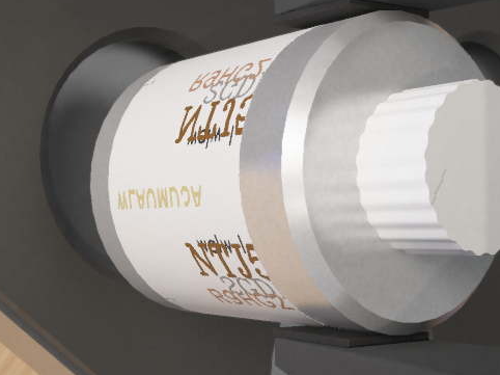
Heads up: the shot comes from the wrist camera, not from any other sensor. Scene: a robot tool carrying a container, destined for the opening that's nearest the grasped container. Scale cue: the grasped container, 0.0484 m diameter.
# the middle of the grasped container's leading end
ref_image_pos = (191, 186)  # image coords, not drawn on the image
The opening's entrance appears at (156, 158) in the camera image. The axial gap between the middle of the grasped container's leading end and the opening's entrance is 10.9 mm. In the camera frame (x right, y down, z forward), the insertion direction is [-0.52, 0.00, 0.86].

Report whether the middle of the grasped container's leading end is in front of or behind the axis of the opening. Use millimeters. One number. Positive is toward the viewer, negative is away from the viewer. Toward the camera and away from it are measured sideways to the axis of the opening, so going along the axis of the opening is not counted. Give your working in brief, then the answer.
Leading end at (191, 186), opening at (156, 158)
Gap along the axis ≈ 10.9 mm
Pushed straight in, it lands at (159, 188)
Its miss has a component of 1.7 px away from the viewer
Scale that way ≈ 4.02 px/mm
Offset = 1.7 / 4.02 = 0.4 mm
=> -0.4
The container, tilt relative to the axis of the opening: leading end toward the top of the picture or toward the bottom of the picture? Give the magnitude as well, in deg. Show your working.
Leading end at (191, 186)
50 mm back along its center line: (387, 173)
If it were straight, that would be at (385, 178)
The difference has a component of 4.1 px toward the top of the picture
At about 6.58 px/mm, that's 4.1 / 6.58 = 0.6 mm
Its tail end leans asin(0.6 / 50) = 1° that way, so its leading end points toward the bottom of the picture
=> 1° down
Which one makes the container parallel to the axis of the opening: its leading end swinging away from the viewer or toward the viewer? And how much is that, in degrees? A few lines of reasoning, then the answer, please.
Leading end at (191, 186)
50 mm back along its center line: (387, 173)
If it were straight, that would be at (385, 178)
The difference has a component of 1.8 px away from the viewer
At about 4.65 px/mm, that's 1.8 / 4.65 = 0.4 mm
Its tail end leans asin(0.4 / 50) = 0° that way
=> 0°
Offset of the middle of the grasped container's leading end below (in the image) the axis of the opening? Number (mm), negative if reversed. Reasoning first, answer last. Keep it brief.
Leading end at (191, 186), opening at (156, 158)
Gap along the axis ≈ 10.9 mm
Pushed straight in, it lands at (159, 188)
Its miss has a component of 30.5 px toward the bottom of the picture
Scale that way ≈ 4.87 px/mm
Offset = 30.5 / 4.87 = 6.3 mm
=> +6.3
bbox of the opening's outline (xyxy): [49, 37, 249, 278]
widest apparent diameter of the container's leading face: 225 px
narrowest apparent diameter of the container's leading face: 181 px
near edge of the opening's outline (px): (49, 164)
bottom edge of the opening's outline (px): (164, 277)
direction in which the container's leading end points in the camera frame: [-0.52, 0.01, 0.85]
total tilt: 1°
